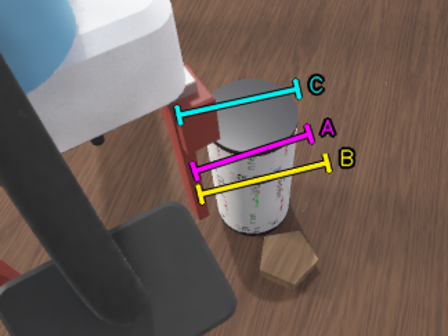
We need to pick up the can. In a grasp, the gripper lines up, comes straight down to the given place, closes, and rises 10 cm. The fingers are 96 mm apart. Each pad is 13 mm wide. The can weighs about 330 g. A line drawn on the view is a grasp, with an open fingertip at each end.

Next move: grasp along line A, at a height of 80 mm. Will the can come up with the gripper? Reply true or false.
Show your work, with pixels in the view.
Open fingertips: (194, 171) and (309, 134)
Way in: clear.
The fingers overlap it by 42 mm from their tips.
Width at the pads: 65 mm
Once gripped, the pads press on it head-on.
Weight: about 330 g
Center of mass: (252, 166), 0 mm horizontally from the middle of where it's gripped
The pads can hold that.
Answer: true
